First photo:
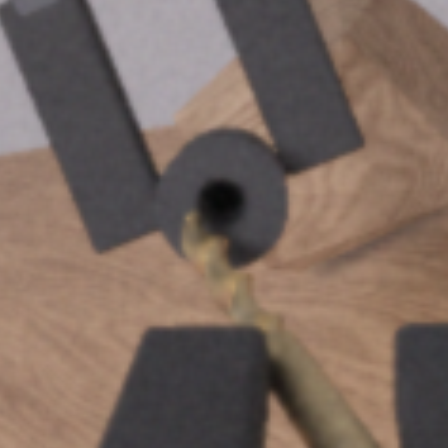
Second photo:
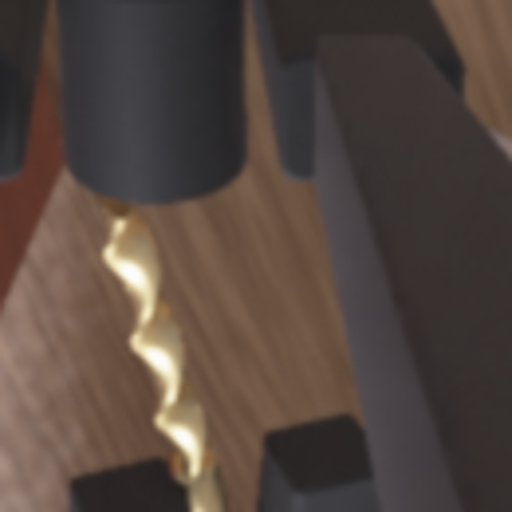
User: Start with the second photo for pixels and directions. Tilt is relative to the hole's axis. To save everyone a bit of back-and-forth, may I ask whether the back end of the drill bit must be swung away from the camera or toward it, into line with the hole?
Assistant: Toward

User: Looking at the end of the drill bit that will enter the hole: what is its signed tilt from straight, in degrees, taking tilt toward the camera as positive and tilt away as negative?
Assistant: 15°

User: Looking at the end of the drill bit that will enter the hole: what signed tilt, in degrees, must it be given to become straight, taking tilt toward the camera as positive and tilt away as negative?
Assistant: -15°

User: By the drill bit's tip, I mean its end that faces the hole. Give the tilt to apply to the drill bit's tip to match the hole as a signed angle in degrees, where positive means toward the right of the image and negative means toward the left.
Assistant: +10°

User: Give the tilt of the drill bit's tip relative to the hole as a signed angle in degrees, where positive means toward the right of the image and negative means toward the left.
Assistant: -10°

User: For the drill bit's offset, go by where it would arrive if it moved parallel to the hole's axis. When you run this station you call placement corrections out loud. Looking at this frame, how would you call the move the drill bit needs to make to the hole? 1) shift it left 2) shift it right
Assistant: 2

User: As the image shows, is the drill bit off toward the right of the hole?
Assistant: No

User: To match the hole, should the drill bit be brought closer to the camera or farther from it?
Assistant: Closer

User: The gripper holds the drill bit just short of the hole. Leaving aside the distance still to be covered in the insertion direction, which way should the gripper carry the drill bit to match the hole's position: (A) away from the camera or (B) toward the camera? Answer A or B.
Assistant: B

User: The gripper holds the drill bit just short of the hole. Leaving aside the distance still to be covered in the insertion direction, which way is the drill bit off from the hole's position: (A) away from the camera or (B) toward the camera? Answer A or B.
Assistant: A
